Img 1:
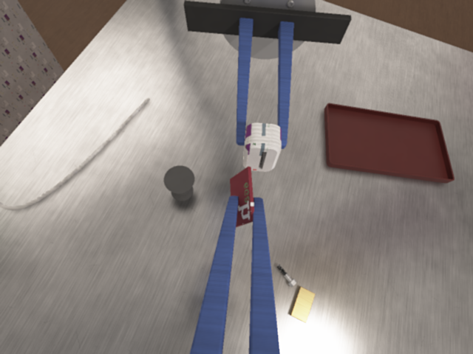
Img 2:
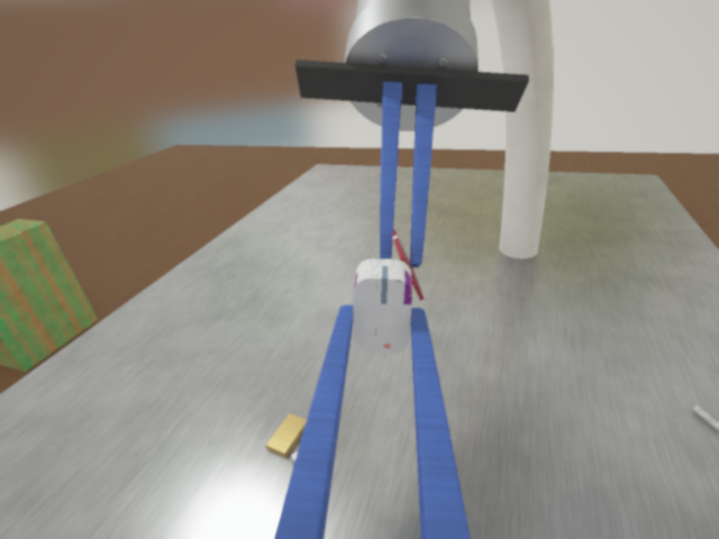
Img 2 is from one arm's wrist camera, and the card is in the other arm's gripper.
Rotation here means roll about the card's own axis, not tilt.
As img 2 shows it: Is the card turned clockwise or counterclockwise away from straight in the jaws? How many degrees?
29 degrees counterclockwise

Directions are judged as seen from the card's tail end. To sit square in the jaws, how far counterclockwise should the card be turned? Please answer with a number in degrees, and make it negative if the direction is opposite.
29

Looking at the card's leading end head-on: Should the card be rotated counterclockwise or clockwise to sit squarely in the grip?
Clockwise

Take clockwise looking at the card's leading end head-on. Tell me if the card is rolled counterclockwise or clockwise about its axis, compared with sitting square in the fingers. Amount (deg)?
29 degrees counterclockwise
